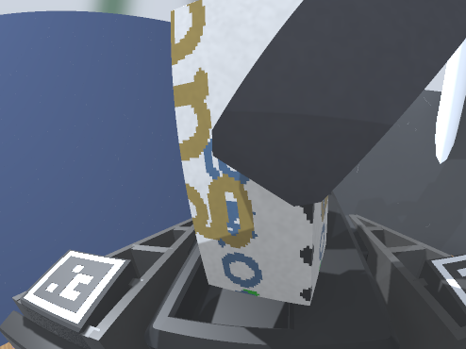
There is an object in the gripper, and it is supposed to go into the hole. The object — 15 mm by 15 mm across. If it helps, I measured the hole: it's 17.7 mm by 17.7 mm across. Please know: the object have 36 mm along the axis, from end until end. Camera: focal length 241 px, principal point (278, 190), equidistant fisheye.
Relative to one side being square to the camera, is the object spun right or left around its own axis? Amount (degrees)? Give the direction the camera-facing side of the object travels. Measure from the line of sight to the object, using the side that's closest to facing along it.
Left, 21°
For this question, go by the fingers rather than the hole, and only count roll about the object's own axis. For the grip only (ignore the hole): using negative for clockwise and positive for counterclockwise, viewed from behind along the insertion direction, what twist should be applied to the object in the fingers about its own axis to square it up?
25°
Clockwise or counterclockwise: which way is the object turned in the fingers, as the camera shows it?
clockwise
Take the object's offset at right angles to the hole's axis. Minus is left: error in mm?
6.0 mm
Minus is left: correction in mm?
-6.0 mm
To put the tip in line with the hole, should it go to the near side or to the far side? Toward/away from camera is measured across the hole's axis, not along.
Far side
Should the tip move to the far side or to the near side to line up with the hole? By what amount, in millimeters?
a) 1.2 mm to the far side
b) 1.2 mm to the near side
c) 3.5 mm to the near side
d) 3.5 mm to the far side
a
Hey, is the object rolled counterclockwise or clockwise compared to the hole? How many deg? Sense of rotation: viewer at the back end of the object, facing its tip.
Clockwise, 15°
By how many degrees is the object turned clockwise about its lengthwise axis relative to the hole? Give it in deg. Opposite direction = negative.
+15
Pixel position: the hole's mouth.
(238, 283)
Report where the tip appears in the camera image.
(272, 263)
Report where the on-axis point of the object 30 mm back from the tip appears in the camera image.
(259, 57)
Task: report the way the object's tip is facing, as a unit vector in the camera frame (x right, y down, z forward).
[0.05, 0.93, 0.36]
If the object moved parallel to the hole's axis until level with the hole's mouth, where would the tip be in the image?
(273, 286)
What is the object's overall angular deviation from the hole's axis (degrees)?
3°
